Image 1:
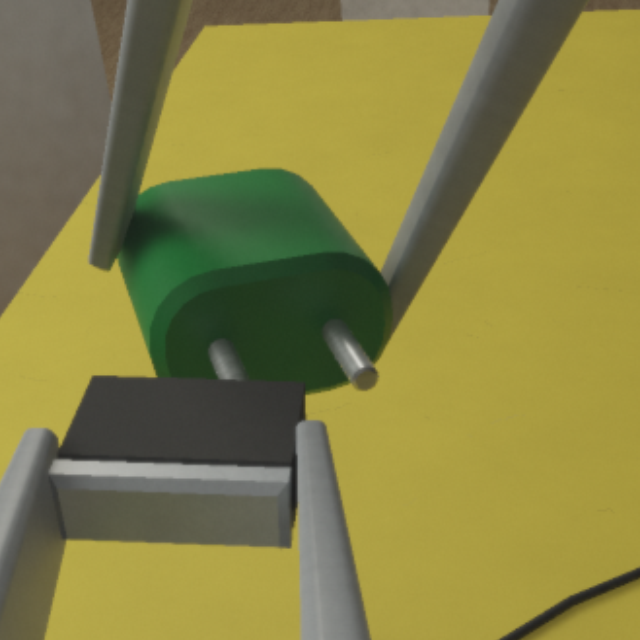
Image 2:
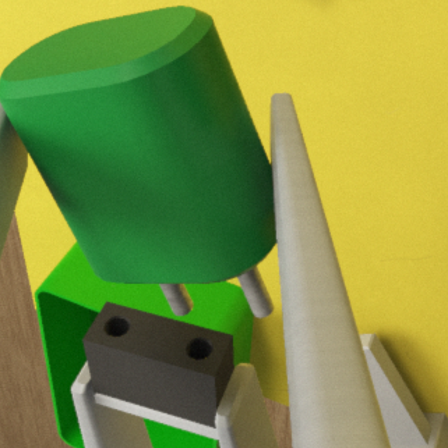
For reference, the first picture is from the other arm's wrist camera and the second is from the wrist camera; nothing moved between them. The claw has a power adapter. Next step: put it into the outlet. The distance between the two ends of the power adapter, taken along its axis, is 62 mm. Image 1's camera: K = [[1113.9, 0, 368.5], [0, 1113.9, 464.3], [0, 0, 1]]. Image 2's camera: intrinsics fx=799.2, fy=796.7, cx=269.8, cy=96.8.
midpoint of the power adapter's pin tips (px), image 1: (306, 391)
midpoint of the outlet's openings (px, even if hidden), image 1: (201, 410)
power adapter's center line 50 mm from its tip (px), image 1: (234, 260)
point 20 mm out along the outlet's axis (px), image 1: (222, 339)
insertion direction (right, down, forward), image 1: [-0.04, 0.60, -0.80]
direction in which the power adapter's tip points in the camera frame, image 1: [0.31, 0.54, -0.78]
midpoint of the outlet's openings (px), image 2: (158, 337)
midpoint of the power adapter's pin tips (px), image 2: (223, 310)
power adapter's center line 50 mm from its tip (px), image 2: (125, 103)
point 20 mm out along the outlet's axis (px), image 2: (150, 272)
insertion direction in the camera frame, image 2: [0.00, 0.81, 0.58]
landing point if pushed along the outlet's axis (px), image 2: (225, 342)
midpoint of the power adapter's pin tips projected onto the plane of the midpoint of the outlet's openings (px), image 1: (300, 431)
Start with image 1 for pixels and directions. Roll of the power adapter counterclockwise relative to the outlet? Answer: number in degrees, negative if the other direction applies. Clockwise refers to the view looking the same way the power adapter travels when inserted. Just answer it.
-2
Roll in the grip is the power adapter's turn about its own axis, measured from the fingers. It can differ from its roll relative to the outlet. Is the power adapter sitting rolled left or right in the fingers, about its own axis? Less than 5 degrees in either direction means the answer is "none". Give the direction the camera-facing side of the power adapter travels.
left
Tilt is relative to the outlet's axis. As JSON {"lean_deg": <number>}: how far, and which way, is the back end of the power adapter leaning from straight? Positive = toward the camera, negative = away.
{"lean_deg": -7}
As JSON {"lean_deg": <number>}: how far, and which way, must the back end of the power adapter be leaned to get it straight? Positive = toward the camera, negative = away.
{"lean_deg": 7}
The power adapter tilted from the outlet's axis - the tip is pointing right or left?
right
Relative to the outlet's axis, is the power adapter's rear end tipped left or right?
left
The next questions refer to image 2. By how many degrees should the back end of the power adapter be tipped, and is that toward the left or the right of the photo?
17°, toward the right.
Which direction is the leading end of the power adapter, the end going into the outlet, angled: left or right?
right
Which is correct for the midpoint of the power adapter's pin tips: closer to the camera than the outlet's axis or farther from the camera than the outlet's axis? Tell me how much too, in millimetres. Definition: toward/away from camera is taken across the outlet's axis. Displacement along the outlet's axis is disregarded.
closer, 3.5 mm
